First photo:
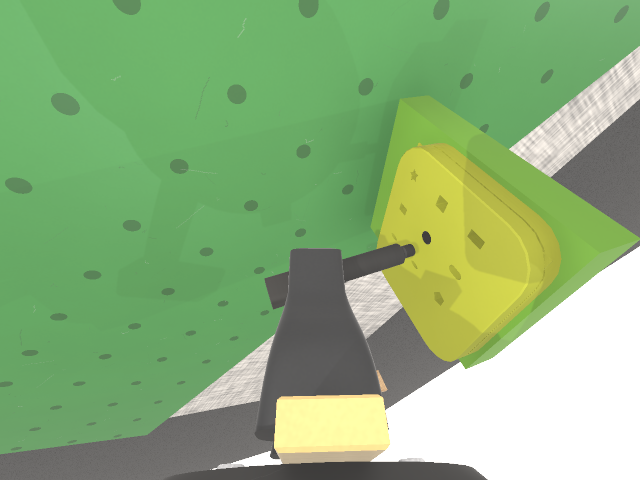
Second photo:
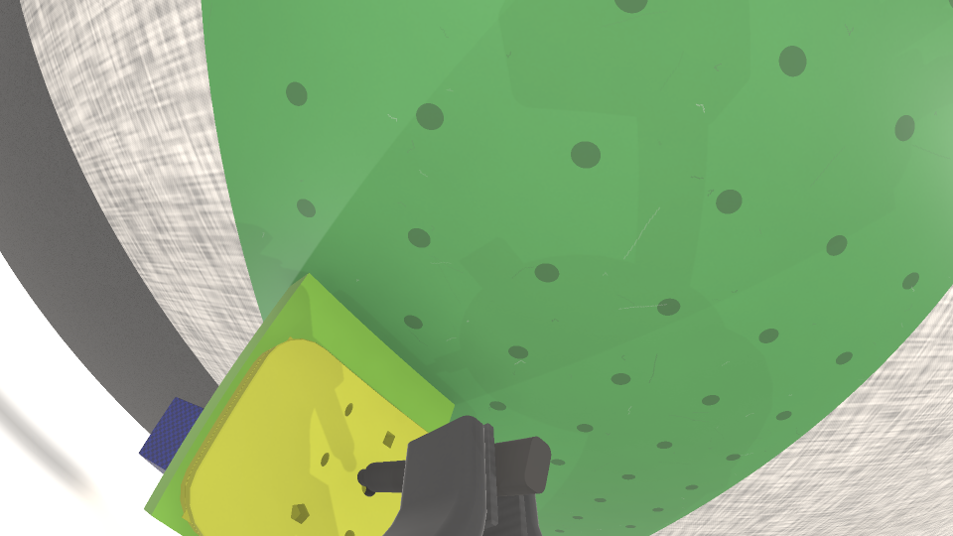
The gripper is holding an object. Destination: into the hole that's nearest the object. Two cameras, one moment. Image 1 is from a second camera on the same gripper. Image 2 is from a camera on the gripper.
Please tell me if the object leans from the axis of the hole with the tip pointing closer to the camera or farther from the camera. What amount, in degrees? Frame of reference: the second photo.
2 degrees farther
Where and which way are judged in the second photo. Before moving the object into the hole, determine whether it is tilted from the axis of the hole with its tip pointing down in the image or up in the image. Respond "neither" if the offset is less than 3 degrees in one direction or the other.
neither
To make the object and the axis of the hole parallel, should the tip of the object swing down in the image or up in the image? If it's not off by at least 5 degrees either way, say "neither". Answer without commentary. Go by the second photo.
neither
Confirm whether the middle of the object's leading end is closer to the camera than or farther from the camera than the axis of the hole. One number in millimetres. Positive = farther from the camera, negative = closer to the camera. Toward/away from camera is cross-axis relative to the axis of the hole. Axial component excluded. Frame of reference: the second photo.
-4.8
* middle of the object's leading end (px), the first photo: (411, 249)
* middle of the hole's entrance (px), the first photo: (426, 237)
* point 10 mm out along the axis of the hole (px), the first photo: (403, 243)
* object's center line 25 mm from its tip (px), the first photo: (353, 267)
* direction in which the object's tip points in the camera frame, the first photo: [0.93, -0.26, 0.25]
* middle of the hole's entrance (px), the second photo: (369, 487)
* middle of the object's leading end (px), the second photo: (364, 477)
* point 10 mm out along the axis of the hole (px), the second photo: (391, 488)
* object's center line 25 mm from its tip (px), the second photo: (424, 475)
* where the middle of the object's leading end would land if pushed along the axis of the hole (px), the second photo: (355, 477)
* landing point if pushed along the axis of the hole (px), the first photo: (421, 246)
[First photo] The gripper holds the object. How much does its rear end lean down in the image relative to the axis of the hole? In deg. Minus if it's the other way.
2
